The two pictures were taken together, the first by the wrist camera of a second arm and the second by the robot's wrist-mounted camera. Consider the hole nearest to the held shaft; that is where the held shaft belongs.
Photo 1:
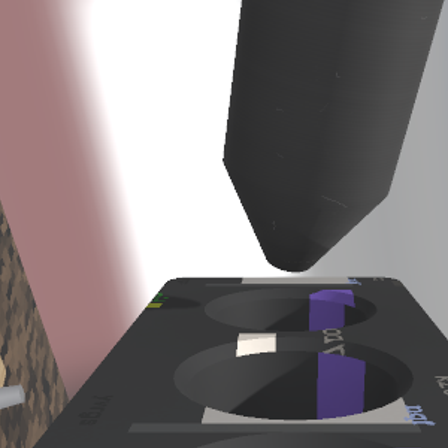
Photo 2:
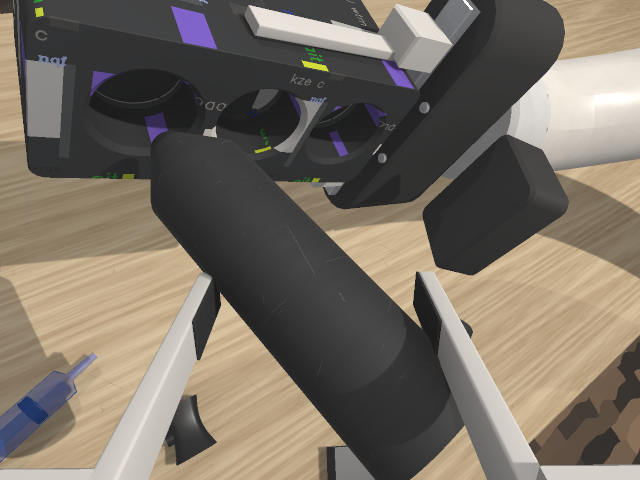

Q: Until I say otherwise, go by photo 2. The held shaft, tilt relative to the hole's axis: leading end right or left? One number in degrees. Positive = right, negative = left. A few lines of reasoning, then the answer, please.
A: Leading end at (164, 143)
50 mm back along its center line: (265, 254)
If it were straight, that would be at (204, 287)
The difference has a component of 67.1 px right
At about 3.81 px/mm, that's 67.1 / 3.81 = 17.6 mm
Its back end leans asin(17.6 / 50) = 21° that way, so its leading end points left
So: -21
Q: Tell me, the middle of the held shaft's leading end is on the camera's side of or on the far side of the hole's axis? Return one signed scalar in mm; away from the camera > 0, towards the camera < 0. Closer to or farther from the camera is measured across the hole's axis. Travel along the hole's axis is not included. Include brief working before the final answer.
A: Photo 2: leading end at (164, 143), hole at (147, 116)
Photo 1: leading end at (288, 259), hole at (290, 307)
Let g be the gap along the axis, d the offset away from photo 2's camera, and s the offset to the right in photo 2
s ≈ 2.9 mm
In photo 2 it looks 8.6 mm out along the axis: 0.71 g + 0.71 d - 0.01 s = 8.6
In photo 1 it looks 9.5 mm out along the axis: 0.97 g - 0.09 d - 0.23 s = 9.5
Solving: g = 10.6 mm, d = 1.5 mm
So: 1.5
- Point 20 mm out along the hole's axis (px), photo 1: (290, 211)
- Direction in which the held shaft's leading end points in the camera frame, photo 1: [-0.17, 0.78, 0.60]
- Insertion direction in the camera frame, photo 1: [0.00, 0.95, 0.32]
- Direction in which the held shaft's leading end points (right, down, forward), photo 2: [-0.66, -0.67, 0.32]
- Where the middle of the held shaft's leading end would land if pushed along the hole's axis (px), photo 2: (157, 118)
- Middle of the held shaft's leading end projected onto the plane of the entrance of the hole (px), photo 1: (288, 310)
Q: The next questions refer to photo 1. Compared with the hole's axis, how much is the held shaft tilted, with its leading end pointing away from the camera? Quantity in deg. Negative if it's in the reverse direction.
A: 18
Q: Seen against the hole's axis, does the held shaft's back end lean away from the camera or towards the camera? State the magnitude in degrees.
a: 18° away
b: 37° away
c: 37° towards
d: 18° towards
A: d
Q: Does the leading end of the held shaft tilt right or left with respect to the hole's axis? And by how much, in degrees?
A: Left, 10°
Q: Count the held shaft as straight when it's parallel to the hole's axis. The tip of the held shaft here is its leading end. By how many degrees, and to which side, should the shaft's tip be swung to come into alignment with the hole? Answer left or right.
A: 10 degrees, right
